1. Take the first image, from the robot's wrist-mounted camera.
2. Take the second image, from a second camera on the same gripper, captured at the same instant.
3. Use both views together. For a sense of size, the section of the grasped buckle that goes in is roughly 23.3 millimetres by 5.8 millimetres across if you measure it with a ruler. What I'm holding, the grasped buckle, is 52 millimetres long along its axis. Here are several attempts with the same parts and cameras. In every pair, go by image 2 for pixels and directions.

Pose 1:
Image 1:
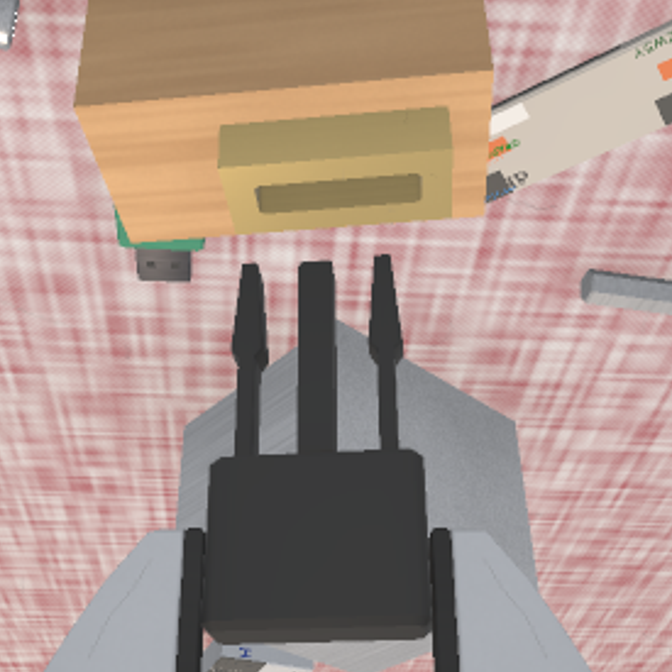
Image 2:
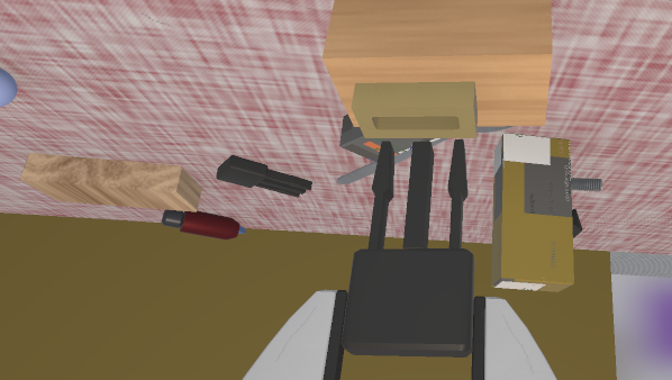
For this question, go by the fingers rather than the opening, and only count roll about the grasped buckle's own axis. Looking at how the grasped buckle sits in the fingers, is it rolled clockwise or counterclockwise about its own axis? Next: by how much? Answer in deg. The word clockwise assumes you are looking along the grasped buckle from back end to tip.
6.5 degrees counterclockwise
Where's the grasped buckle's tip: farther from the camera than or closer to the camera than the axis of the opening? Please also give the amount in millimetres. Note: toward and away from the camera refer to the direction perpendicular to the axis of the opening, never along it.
4.9 mm closer
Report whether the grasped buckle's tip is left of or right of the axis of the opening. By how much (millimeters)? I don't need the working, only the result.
2.7 mm right
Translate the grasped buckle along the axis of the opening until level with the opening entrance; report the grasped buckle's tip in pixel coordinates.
[426, 114]

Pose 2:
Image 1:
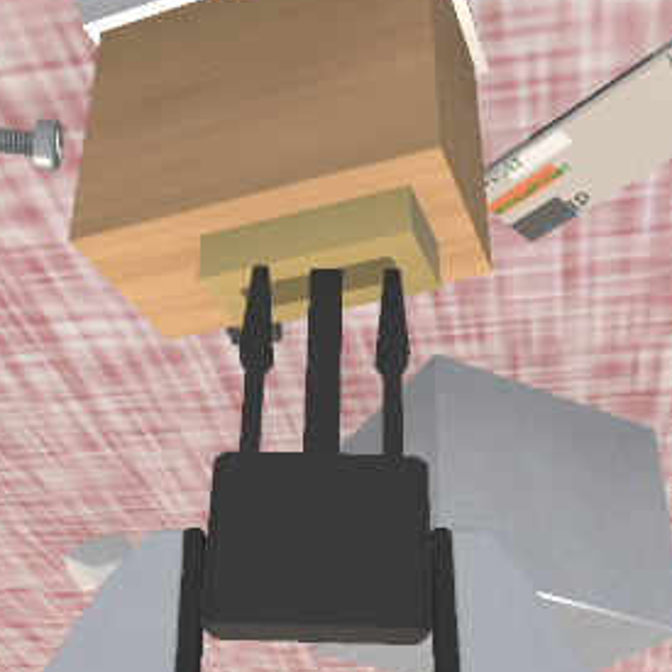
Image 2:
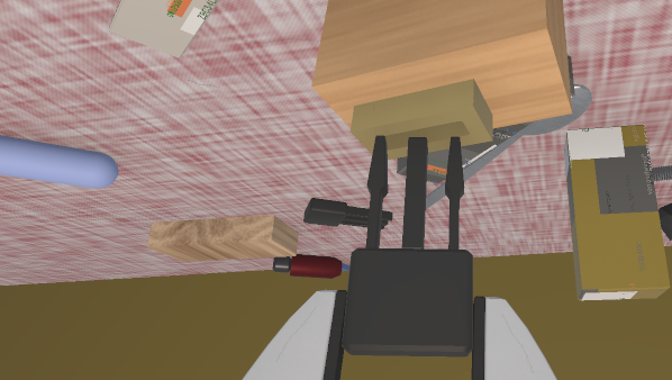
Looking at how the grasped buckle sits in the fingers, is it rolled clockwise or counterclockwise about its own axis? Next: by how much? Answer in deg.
0.0 degrees
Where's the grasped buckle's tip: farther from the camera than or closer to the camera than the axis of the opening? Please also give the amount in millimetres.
2.1 mm farther
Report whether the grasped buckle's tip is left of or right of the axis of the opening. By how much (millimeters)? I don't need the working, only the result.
0.7 mm left
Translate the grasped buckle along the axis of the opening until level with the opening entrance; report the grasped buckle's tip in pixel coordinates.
[418, 140]
